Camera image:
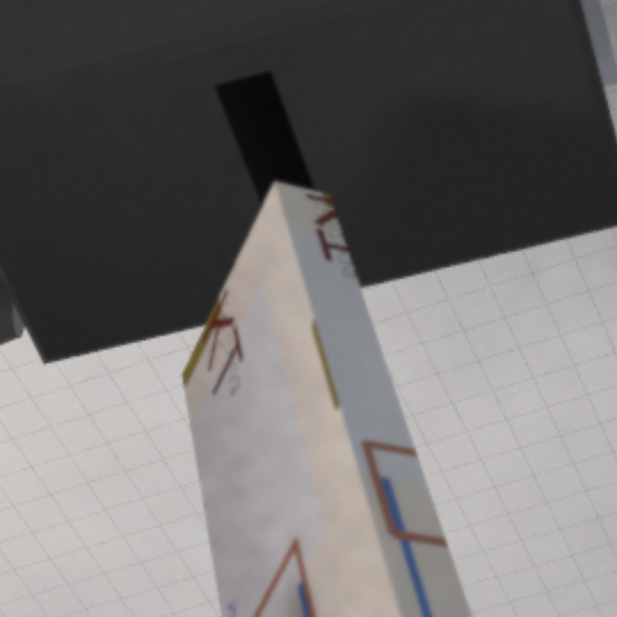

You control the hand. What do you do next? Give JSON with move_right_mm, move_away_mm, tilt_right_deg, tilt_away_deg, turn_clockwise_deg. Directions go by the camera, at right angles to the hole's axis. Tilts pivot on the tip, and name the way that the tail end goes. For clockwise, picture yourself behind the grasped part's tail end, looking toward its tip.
{"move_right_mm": 2.0, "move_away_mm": 1.2, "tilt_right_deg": -10, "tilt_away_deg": 2, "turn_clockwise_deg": -41}
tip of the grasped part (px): (253, 284)
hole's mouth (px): (276, 166)
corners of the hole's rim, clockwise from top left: (214, 85), (270, 70), (335, 242), (281, 255)
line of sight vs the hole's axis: 39 deg
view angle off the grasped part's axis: 42 deg
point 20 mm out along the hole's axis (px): (275, 310)
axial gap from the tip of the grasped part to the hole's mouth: 18 mm
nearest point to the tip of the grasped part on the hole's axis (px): (275, 294)
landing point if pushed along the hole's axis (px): (256, 156)
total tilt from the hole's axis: 11 deg
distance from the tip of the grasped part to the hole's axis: 2 mm
